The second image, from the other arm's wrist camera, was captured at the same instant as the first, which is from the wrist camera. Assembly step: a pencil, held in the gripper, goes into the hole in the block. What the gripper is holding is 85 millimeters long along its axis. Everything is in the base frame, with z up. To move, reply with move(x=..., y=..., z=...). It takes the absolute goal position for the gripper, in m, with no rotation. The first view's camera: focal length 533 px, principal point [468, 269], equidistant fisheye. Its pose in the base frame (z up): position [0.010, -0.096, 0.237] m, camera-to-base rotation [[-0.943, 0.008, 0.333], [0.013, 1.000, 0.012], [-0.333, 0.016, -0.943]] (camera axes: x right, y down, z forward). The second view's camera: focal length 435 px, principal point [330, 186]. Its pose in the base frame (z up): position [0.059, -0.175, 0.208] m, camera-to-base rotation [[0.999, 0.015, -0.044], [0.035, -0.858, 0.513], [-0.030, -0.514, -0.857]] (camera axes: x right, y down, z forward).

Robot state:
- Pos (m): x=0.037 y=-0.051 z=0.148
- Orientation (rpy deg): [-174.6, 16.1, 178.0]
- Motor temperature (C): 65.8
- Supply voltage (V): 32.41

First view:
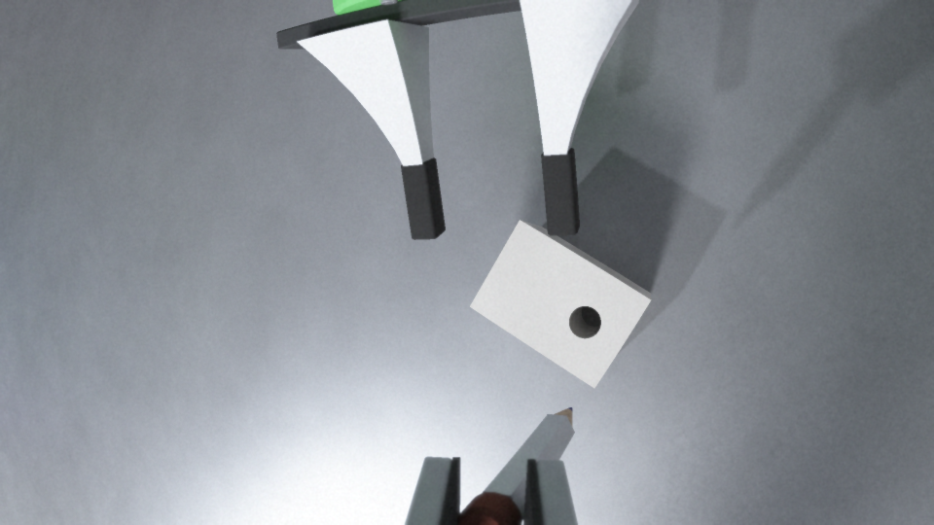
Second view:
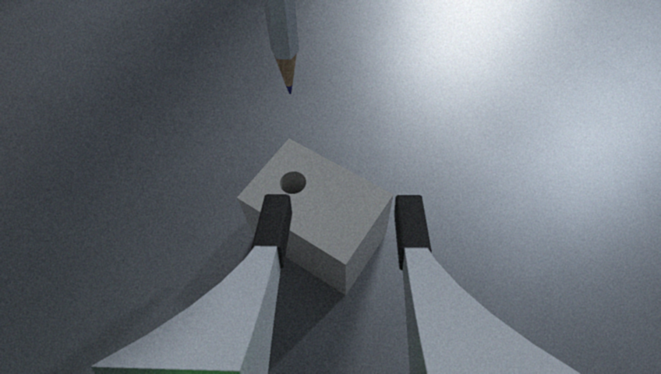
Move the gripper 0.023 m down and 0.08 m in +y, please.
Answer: move(x=0.037, y=0.029, z=0.125)
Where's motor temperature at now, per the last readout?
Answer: 65.8 C
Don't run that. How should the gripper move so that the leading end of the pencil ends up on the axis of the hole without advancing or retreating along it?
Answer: move(x=0.037, y=-0.075, z=0.148)
